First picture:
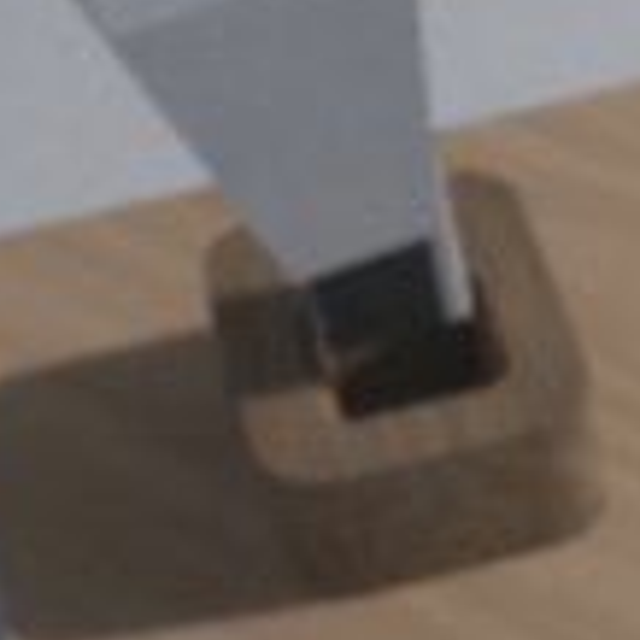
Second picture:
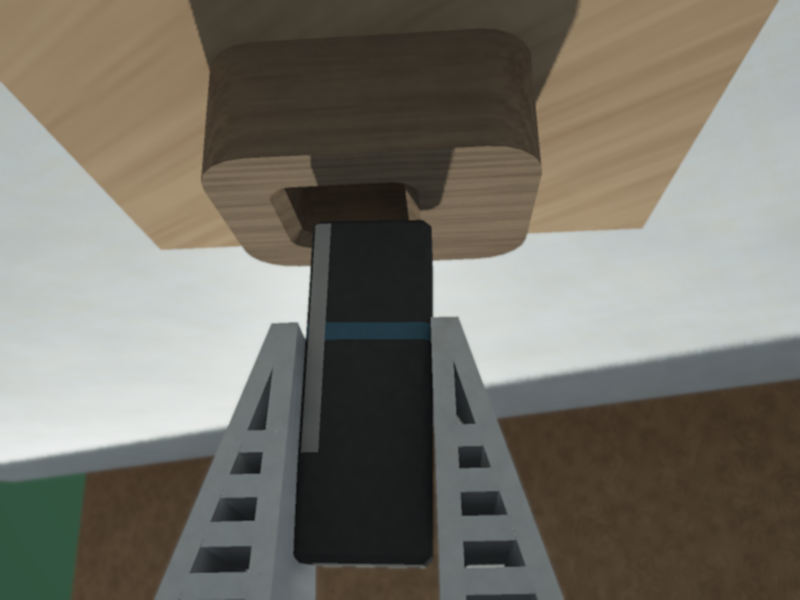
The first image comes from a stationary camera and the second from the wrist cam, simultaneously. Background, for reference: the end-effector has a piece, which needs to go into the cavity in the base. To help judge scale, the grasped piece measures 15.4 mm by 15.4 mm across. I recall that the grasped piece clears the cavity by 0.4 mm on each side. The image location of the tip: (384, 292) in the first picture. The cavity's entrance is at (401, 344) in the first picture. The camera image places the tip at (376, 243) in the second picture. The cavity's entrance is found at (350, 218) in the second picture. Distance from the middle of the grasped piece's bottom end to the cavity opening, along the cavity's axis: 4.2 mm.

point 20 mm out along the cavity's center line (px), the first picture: (374, 195)
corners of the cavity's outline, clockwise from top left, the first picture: (308, 314), (460, 277), (496, 374), (340, 413)
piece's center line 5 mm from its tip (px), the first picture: (376, 257)
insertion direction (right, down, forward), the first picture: [0.04, 0.75, 0.66]
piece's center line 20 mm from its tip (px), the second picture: (372, 385)
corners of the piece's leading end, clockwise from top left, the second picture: (319, 221), (424, 219), (427, 263), (334, 264)
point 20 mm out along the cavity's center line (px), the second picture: (349, 356)
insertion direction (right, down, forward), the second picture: [-0.02, -0.94, 0.33]
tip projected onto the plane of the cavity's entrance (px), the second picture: (376, 215)
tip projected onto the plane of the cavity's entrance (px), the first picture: (390, 322)

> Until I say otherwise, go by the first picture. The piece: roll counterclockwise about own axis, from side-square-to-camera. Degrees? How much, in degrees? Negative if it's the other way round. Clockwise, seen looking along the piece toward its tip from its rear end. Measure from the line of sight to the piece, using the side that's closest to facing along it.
3

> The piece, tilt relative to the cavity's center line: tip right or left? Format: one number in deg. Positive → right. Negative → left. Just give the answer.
2

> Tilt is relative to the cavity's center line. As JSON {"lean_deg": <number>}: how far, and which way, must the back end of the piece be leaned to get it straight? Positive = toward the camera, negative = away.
{"lean_deg": -2}

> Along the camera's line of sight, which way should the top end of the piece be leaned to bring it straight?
Away from the camera

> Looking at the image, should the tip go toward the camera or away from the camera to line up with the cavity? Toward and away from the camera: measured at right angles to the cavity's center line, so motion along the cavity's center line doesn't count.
toward

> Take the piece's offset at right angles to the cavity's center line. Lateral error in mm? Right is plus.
-0.7 mm

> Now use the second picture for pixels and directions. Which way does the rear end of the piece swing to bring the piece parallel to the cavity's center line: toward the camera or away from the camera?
away

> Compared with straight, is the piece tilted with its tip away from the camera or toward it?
It's tilted with its tip away from the camera.
